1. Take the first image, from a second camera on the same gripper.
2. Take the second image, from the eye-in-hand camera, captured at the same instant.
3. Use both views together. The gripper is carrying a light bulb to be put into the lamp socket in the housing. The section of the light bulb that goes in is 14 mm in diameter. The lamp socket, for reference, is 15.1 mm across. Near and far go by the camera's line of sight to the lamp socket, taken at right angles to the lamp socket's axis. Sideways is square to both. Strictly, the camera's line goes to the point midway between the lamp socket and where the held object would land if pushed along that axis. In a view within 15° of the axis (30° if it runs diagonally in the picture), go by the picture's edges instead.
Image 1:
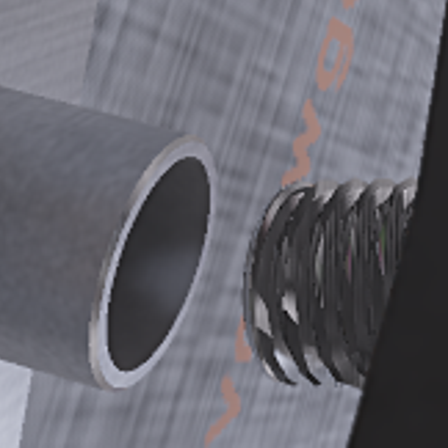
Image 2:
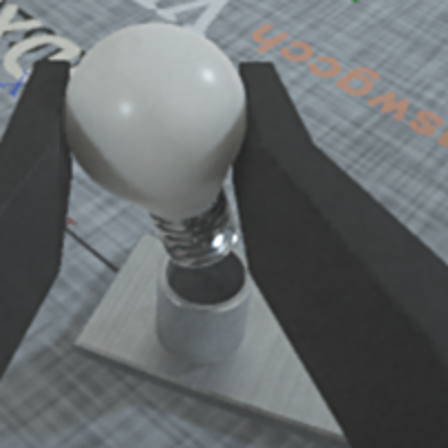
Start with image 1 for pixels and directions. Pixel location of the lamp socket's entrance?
[161, 261]
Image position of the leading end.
[288, 280]
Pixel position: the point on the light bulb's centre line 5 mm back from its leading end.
[352, 281]
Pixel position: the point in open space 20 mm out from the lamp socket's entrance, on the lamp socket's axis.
[418, 332]
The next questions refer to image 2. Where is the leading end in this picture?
[200, 239]
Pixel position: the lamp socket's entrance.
[206, 273]
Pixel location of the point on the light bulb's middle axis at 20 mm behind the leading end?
[172, 163]
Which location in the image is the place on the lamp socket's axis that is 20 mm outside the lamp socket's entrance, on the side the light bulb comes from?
[213, 202]
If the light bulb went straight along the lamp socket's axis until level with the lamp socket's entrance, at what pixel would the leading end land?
[197, 273]
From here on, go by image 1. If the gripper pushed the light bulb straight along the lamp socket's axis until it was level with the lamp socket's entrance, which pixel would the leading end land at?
[159, 245]
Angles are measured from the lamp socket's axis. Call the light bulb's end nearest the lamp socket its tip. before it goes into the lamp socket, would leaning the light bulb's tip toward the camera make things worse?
no
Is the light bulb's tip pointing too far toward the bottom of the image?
Yes
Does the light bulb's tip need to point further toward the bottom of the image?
No
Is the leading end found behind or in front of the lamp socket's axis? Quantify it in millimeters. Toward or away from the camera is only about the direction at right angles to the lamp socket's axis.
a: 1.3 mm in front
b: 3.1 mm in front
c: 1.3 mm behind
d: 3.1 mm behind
a
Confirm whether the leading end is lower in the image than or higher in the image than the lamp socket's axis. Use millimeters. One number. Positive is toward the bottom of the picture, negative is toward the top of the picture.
-1.0
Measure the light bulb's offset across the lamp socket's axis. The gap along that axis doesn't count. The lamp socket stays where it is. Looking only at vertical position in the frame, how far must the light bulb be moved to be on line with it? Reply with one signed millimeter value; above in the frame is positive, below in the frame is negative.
-1.0 mm
